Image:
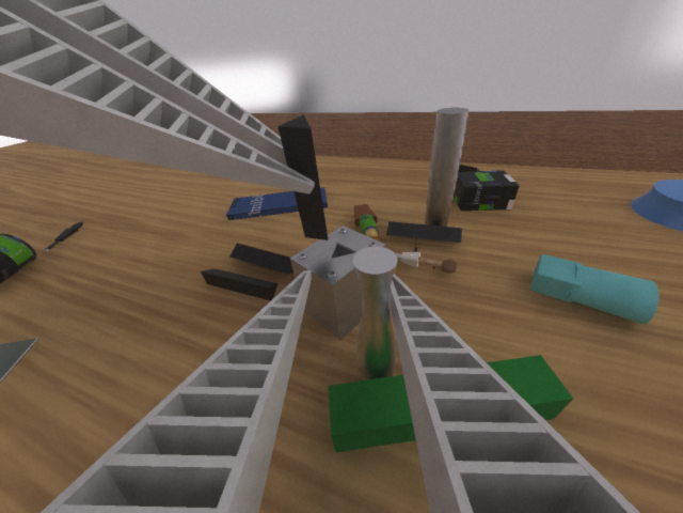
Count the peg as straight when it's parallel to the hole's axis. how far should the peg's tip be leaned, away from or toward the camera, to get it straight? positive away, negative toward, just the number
-11.8°
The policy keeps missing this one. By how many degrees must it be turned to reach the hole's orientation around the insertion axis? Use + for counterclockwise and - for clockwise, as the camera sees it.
30.7°
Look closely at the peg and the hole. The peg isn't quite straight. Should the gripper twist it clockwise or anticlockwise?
anticlockwise
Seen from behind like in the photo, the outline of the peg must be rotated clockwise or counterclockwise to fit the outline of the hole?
counterclockwise
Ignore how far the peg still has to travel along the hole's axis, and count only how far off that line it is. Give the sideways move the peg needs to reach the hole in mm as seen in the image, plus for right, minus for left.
+11.6 mm
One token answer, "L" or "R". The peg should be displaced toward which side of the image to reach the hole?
R
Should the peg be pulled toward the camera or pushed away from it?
pulled
